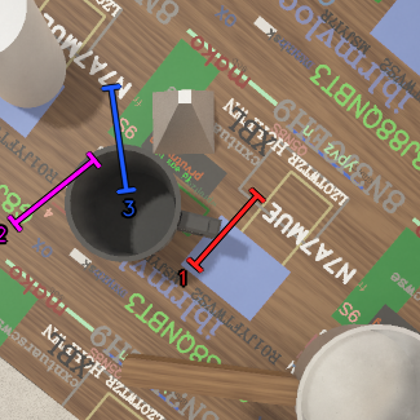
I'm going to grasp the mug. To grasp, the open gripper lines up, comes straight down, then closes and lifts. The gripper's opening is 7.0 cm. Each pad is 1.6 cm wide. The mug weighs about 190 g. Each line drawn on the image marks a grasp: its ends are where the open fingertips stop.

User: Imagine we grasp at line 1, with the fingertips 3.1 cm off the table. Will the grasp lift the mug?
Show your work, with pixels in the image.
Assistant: Open fingertips: (194, 265) and (257, 195)
Way in: clear.
The fingers overlap it by 4.2 cm from their tips.
They meet a corner or a slope.
That's too steep for friction to hold.
Answer: No
